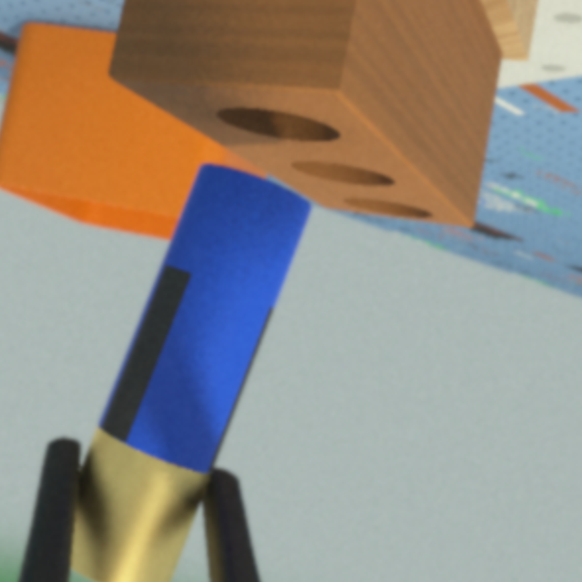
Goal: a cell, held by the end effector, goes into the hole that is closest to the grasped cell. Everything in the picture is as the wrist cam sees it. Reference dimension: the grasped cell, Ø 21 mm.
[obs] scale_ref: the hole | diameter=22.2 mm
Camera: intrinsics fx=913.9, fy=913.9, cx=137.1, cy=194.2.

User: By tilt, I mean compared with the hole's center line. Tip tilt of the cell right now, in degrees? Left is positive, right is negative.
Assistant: -10°
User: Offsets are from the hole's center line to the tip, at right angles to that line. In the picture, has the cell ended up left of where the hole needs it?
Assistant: Yes
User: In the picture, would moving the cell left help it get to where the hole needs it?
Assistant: No
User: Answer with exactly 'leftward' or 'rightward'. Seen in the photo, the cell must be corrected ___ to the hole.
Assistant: rightward
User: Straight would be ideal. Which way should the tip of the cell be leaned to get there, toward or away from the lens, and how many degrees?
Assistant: Toward the lens, 2°
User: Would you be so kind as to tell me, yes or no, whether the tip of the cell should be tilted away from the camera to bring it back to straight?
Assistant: No
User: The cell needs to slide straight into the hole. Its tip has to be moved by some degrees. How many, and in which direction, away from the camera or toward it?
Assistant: 2 degrees, toward the camera.
